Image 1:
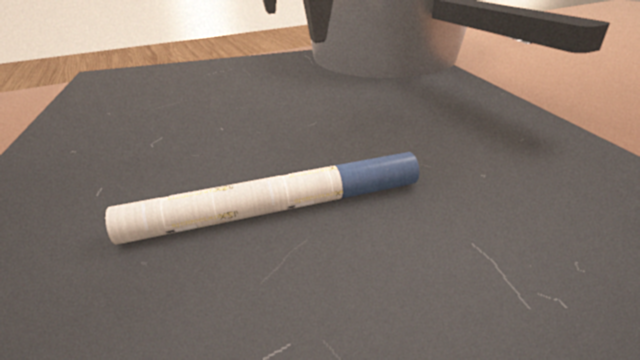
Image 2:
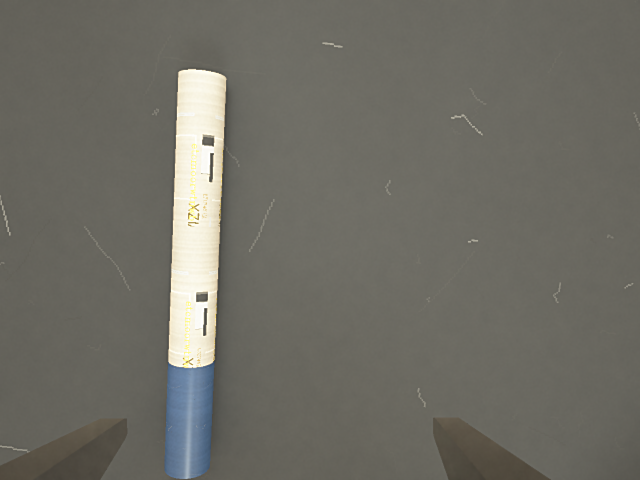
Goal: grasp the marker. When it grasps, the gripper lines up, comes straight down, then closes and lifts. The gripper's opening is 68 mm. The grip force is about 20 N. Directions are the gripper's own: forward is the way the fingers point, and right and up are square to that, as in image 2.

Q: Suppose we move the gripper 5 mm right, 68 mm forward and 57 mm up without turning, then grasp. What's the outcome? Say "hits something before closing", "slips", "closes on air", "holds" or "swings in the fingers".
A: hits something before closing

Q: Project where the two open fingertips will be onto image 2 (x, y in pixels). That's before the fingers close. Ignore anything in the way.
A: (212, 180) and (404, 179)

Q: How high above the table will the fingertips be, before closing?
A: 6 mm

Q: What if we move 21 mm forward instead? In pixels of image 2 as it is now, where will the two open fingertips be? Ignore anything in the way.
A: (159, 389) and (414, 388)

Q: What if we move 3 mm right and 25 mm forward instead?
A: (175, 383) and (423, 382)
